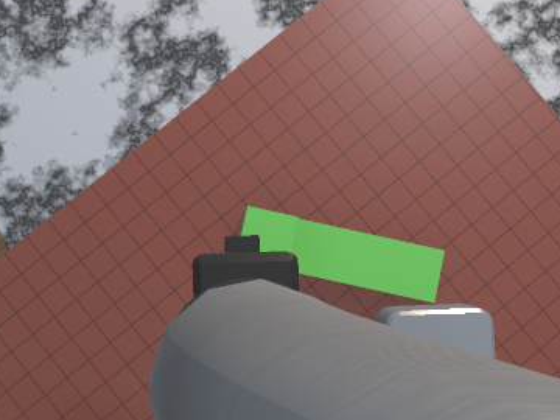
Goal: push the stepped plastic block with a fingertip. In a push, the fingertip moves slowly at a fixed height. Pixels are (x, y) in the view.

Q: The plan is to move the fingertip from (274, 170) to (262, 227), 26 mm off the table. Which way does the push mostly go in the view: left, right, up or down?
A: down

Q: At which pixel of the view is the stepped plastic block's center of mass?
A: (309, 248)

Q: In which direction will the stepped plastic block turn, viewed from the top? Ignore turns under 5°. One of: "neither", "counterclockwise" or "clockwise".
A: counterclockwise
